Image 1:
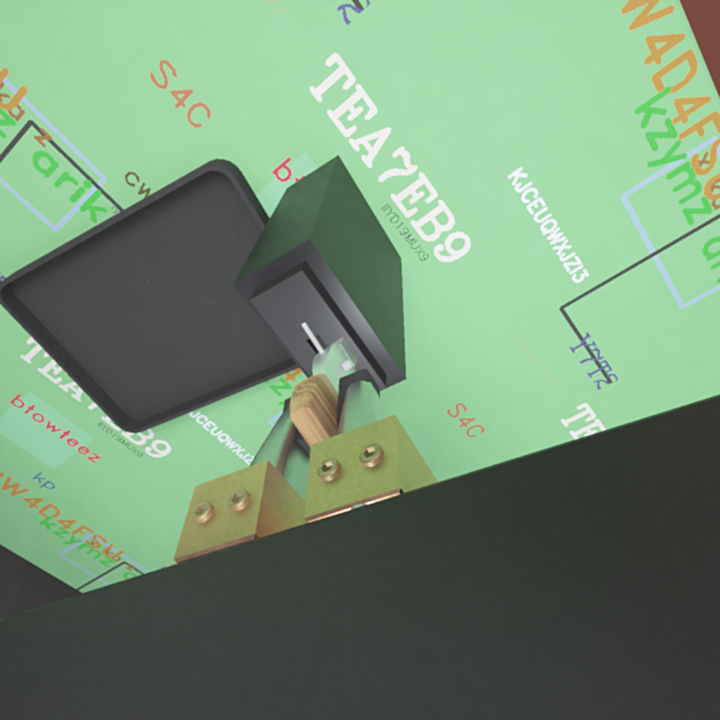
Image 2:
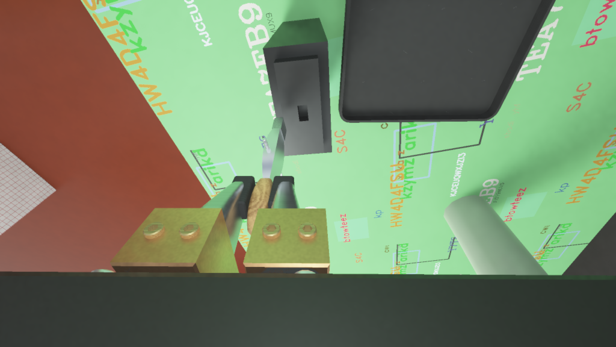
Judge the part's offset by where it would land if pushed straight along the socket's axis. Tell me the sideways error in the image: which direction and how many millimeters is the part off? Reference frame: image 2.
Left, 10 mm
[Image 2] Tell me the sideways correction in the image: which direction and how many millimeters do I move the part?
Right, 10 mm
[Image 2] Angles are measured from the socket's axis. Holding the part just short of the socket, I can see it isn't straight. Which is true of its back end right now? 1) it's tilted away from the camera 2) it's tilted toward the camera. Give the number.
1
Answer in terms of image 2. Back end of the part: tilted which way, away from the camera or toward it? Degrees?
Away from the camera, 16°
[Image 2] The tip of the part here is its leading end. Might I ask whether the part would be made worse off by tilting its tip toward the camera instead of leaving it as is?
Yes
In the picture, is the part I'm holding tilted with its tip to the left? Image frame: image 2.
No
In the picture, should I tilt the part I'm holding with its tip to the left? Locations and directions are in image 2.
Yes
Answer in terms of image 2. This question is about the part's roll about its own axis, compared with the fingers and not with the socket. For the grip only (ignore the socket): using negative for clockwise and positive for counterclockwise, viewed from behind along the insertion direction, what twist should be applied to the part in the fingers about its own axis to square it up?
-7°
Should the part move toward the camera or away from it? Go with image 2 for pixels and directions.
toward
